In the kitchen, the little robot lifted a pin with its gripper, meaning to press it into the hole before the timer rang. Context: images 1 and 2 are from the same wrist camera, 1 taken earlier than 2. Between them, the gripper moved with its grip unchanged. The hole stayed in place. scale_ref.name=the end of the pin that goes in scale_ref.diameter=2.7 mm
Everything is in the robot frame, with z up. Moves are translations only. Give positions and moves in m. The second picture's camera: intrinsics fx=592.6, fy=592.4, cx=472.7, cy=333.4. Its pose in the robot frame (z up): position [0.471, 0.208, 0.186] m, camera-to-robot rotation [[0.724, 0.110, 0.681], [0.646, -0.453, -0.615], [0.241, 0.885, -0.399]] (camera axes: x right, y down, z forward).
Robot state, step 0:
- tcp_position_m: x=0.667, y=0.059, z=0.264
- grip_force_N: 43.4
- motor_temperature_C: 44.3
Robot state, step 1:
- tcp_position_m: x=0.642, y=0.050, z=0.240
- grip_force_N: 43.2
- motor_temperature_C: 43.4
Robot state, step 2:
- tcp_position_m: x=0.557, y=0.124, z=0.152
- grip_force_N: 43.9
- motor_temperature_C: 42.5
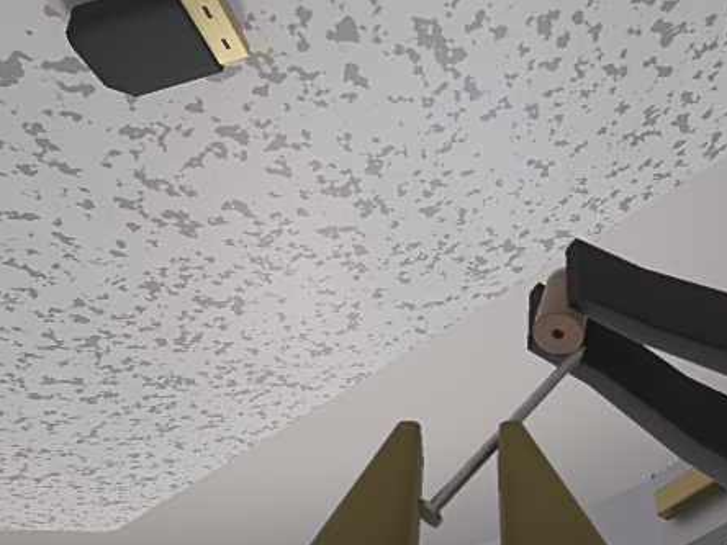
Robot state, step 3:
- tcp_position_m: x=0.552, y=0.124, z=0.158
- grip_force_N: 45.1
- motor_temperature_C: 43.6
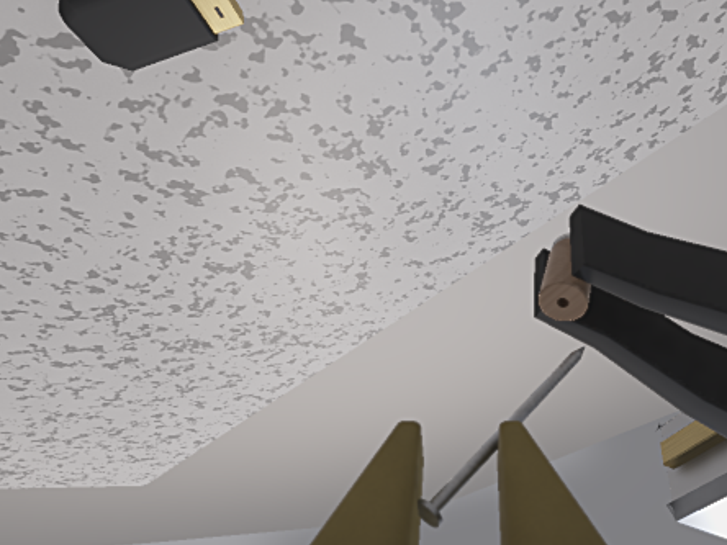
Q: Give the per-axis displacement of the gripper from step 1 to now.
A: x=-0.090, y=0.074, z=-0.082
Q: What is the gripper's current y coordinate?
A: 0.124
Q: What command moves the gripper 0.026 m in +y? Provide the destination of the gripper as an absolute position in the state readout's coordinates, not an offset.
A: x=0.552, y=0.150, z=0.158
